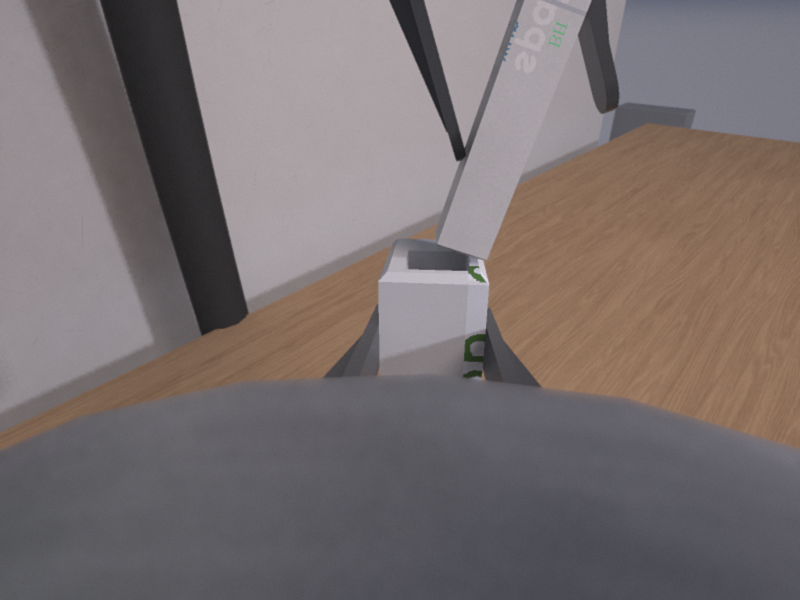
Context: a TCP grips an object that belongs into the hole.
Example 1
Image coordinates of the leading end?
(459, 247)
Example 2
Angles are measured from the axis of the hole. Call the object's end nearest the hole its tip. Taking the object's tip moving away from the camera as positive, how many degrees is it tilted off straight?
-2°
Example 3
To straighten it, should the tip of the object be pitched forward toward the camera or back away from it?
The tip should be pitched back away from the camera.
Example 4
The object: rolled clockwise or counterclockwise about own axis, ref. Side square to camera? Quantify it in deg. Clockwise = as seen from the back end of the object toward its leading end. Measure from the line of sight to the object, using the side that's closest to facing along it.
10° counterclockwise
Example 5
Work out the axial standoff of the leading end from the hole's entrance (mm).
3.3
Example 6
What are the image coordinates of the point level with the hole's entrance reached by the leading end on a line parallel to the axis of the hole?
(458, 258)
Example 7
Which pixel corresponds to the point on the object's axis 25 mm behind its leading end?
(492, 158)
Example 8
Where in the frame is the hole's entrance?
(437, 260)
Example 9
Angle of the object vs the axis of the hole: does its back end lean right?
Yes
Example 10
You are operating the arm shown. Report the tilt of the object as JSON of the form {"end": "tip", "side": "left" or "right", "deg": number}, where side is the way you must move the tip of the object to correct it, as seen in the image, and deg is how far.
{"end": "tip", "side": "right", "deg": 17}
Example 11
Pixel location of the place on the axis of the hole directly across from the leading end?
(437, 248)
